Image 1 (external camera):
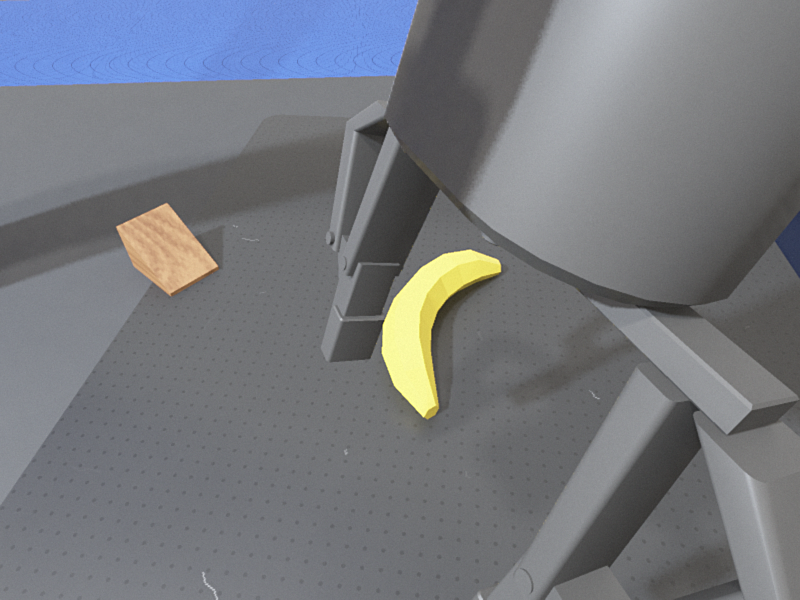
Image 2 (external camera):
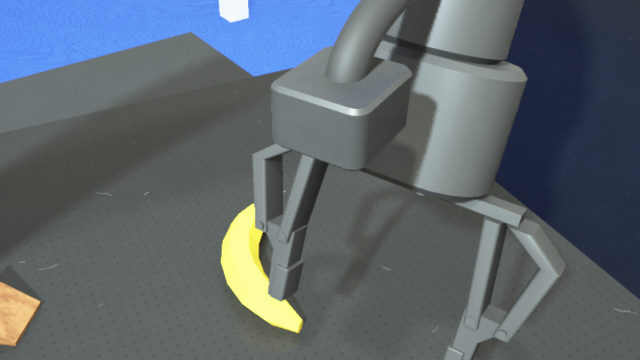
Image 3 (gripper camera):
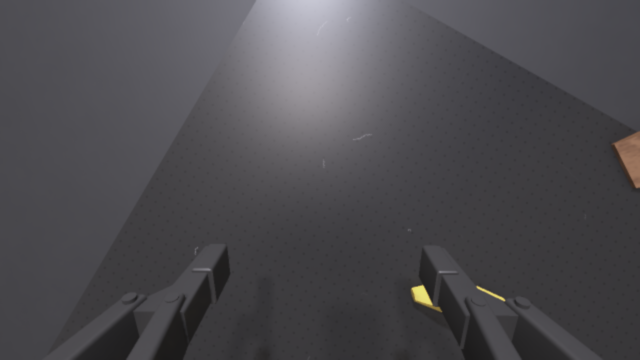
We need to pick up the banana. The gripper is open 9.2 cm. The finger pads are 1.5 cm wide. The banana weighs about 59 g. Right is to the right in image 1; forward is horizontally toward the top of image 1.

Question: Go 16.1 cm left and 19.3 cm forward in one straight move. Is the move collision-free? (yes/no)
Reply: yes
